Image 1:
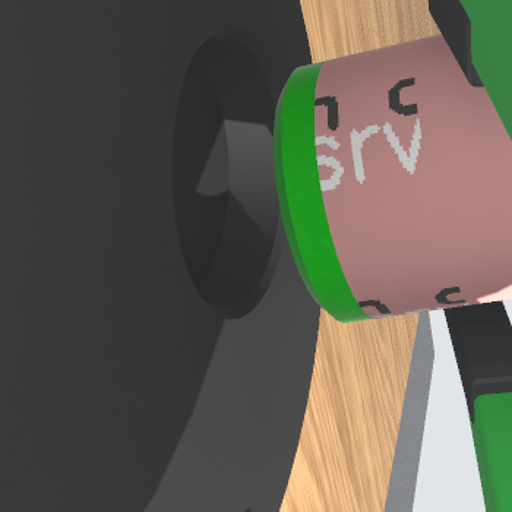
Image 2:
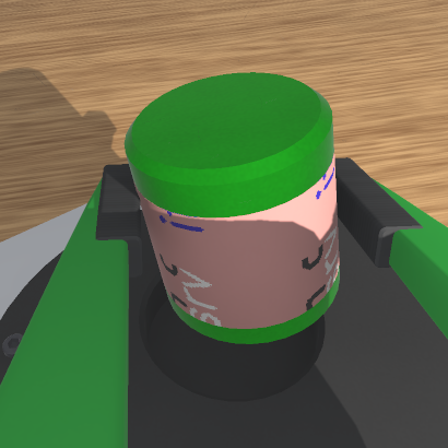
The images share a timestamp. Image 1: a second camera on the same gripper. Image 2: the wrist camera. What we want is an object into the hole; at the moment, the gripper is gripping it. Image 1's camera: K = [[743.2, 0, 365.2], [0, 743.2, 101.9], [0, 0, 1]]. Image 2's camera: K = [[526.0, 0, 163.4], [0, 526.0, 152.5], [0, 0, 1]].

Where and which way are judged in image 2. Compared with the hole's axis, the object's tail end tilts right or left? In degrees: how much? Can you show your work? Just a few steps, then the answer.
Leading end at [250, 277]
30 mm back along its center line: [234, 179]
If it were straight, that would be at [255, 182]
The difference has a component of 21.4 px left
At about 4.72 px/mm, that's 21.4 / 4.72 = 4.5 mm
Its tail end leans asin(4.5 / 30) = 9° that way, so its leading end points right
Final answer: Left, 9°

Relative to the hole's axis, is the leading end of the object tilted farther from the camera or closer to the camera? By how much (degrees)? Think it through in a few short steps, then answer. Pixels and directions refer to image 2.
Leading end at [250, 277]
30 mm back along its center line: [234, 179]
If it were straight, that would be at [255, 182]
The difference has a component of 3.9 px farther from the camera
At about 2.95 px/mm, that's 3.9 / 2.95 = 1.3 mm
Its tail end leans asin(1.3 / 30) = 2° that way, so its leading end points closer to the camera
Final answer: Closer, 2°

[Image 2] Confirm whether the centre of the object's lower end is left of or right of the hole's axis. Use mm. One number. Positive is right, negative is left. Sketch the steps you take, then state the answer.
Leading end at [250, 277], hole at [230, 312]
Gap along the axis ≈ 12.0 mm
Pushed straight in, it lands at [249, 308]
Its miss has a component of 19.1 px right
Scale that way ≈ 3.92 px/mm
Offset = 19.1 / 3.92 = 4.9 mm
Final answer: +4.9
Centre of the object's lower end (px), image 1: [318, 193]
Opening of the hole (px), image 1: [241, 169]
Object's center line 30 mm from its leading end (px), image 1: [500, 158]
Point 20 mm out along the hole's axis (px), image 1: [360, 165]
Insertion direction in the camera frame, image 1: [-0.97, 0.05, 0.23]
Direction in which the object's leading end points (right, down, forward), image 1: [-0.96, 0.20, 0.21]
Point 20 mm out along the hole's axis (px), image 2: [230, 259]
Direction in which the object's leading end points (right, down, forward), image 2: [0.21, 0.83, 0.52]
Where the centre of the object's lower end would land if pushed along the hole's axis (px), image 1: [249, 194]
